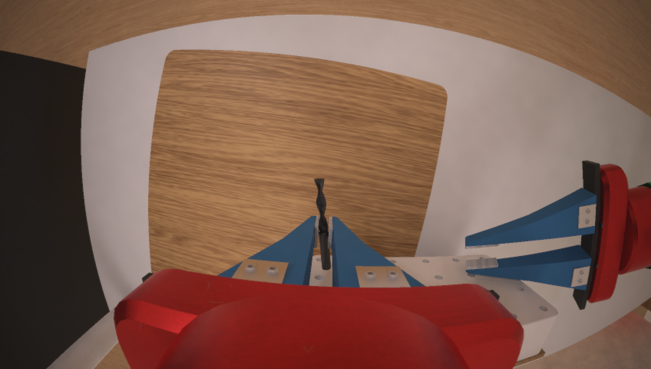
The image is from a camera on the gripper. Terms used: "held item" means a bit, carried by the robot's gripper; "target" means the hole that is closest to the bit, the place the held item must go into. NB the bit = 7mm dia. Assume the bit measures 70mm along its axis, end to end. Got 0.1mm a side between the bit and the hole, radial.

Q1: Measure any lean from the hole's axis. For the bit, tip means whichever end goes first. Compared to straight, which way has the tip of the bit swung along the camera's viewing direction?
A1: Away from the camera

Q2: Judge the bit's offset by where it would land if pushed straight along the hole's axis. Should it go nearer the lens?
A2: Yes

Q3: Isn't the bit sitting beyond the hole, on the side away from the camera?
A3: Yes

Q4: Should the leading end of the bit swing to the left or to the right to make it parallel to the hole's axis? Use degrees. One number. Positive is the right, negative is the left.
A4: -7

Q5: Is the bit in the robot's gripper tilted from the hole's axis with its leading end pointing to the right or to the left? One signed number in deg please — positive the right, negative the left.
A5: +7
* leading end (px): [326, 268]
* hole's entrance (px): [319, 277]
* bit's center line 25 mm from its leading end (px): [324, 239]
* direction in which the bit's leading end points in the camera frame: [0.07, 0.96, 0.25]
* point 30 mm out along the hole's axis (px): [321, 240]
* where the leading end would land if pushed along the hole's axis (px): [326, 273]
